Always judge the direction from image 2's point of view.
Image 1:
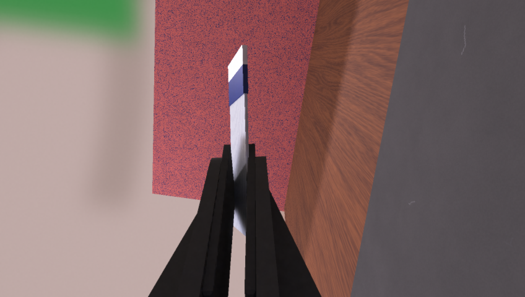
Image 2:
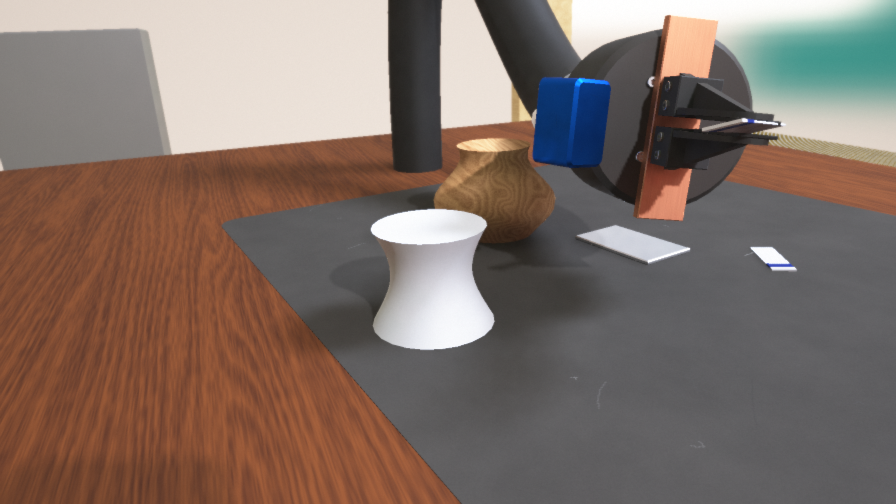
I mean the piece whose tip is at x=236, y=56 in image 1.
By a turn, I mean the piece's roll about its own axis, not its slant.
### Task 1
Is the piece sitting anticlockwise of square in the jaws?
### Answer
Yes
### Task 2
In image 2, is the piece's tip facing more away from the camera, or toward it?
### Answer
Toward
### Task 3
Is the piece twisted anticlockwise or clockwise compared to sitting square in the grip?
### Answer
Anticlockwise
